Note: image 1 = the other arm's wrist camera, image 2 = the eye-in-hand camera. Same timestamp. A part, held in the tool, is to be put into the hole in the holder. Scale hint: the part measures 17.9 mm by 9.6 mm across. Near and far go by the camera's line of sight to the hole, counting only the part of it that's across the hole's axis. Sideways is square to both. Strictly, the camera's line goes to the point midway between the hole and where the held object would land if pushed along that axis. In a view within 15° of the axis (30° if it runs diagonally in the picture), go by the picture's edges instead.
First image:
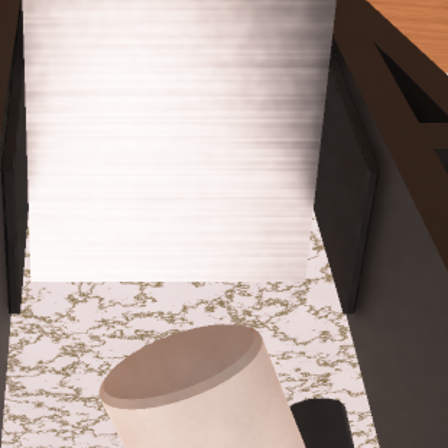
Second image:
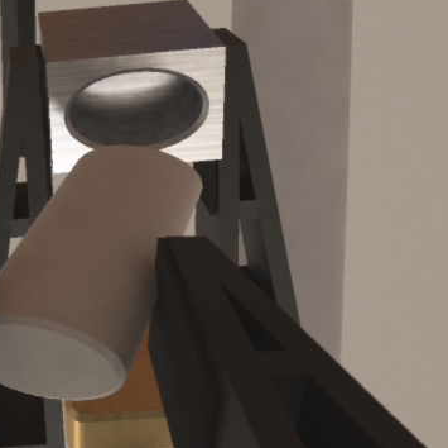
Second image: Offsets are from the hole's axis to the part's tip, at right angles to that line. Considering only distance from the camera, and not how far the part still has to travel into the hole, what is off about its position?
It is too far from the camera

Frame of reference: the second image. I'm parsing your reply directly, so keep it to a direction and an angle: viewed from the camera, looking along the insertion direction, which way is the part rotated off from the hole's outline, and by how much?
clockwise 4.6°

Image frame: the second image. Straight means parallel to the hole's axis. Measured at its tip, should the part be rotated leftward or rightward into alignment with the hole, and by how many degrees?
Leftward, 19.8°

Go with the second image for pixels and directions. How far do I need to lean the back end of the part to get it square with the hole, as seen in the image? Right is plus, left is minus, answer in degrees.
19.8°

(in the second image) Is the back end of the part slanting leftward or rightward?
It slants leftward.

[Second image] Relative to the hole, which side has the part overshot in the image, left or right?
Left

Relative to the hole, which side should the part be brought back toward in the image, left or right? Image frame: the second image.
Right
